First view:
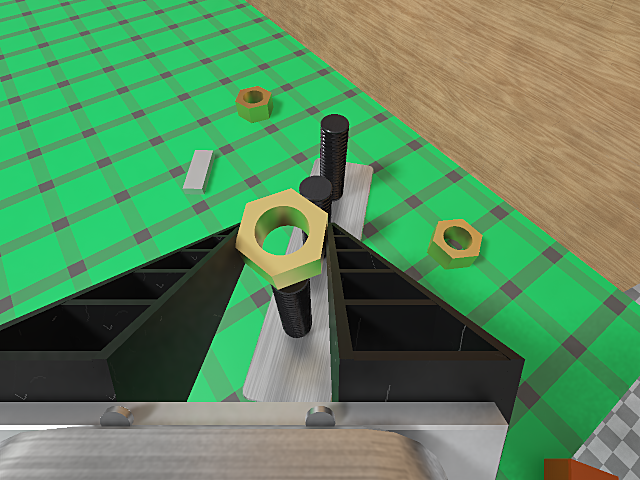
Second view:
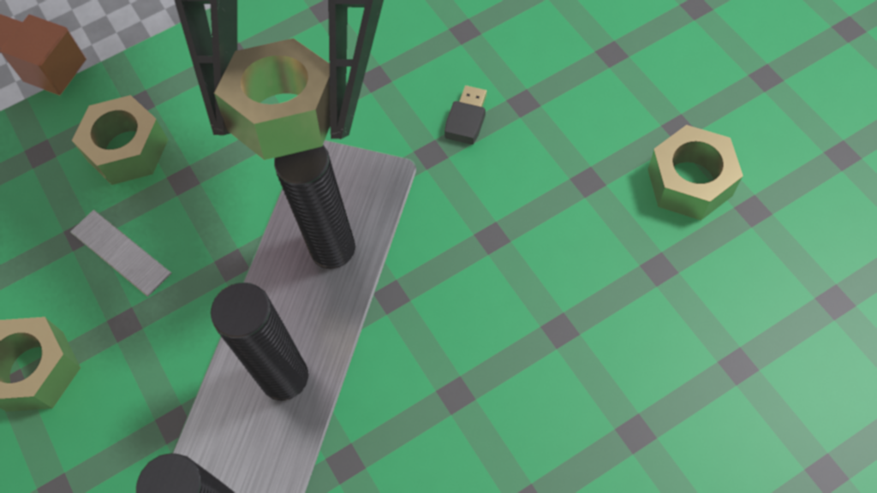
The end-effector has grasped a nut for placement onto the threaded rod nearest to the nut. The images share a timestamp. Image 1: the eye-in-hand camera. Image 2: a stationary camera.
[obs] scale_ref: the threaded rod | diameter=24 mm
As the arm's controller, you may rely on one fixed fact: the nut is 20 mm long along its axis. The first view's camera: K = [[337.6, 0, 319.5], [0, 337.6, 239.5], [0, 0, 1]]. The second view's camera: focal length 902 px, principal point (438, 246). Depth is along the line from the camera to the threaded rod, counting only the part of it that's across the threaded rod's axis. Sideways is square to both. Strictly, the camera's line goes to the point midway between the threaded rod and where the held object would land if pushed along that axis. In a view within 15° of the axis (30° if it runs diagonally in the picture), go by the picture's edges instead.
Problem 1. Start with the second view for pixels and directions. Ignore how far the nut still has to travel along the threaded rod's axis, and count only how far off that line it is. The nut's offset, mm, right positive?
-1 mm
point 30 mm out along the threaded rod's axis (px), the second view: (286, 118)
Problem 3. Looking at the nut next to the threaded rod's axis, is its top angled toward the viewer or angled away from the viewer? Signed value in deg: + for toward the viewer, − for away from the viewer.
-7
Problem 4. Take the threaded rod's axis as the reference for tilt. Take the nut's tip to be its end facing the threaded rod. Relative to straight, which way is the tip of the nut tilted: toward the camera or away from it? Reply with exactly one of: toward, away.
toward
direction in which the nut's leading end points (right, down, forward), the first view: [0.02, 0.41, 0.91]
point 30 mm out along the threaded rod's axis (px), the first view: (285, 248)
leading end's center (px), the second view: (283, 117)
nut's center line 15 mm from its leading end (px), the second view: (276, 89)
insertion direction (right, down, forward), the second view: [0.05, 0.44, 0.90]
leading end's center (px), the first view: (286, 247)
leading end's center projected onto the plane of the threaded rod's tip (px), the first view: (291, 275)
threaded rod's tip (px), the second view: (301, 159)
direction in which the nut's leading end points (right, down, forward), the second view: [0.02, 0.56, 0.83]
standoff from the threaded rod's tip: 31 mm
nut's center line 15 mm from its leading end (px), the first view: (283, 234)
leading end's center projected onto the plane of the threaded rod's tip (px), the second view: (298, 159)
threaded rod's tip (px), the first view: (289, 275)
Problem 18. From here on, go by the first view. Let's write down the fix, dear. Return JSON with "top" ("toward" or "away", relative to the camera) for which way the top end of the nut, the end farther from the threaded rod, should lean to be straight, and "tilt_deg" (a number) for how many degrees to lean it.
{"top": "away", "tilt_deg": 8}
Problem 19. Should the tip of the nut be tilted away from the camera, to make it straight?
No
